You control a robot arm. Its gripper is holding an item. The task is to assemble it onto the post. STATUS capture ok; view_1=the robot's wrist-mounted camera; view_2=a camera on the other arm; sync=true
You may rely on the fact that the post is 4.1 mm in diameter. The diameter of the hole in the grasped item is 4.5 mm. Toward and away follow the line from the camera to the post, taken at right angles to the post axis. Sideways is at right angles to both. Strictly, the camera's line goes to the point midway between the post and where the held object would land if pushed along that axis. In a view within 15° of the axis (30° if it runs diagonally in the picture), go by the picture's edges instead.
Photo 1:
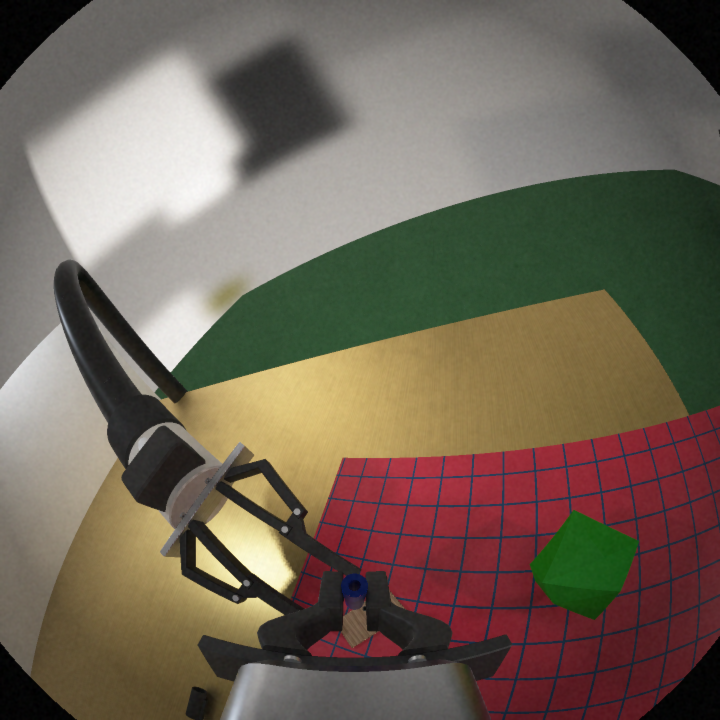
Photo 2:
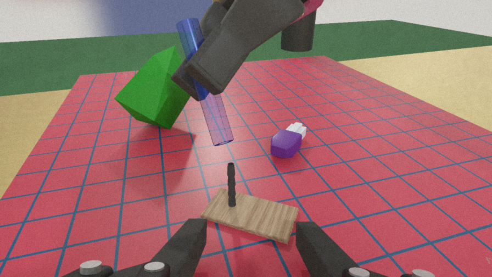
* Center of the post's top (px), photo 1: [364, 608]
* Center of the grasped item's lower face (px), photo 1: [354, 601]
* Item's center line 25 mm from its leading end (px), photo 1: [354, 595]
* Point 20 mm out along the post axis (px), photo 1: [347, 606]
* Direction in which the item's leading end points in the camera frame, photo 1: [-0.01, 0.82, 0.57]
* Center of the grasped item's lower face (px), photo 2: [223, 142]
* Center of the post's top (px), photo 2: [230, 164]
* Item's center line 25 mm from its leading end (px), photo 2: [207, 88]
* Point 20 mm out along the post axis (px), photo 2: [229, 126]
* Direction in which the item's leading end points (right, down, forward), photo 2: [0.28, 0.95, 0.13]
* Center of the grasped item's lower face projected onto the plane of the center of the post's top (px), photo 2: [224, 166]
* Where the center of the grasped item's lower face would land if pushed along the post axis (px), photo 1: [365, 603]
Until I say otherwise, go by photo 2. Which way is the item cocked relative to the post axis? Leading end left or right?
Right
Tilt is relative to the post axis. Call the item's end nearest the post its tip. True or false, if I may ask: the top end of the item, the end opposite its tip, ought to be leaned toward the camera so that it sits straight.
True
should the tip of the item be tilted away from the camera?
yes
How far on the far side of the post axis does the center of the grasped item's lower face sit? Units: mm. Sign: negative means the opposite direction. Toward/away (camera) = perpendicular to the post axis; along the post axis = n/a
-1.5
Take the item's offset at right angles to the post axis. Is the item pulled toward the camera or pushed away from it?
pulled
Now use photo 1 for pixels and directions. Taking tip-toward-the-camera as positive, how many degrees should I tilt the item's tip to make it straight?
26 degrees
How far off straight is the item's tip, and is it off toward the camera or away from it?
26°, away from the camera
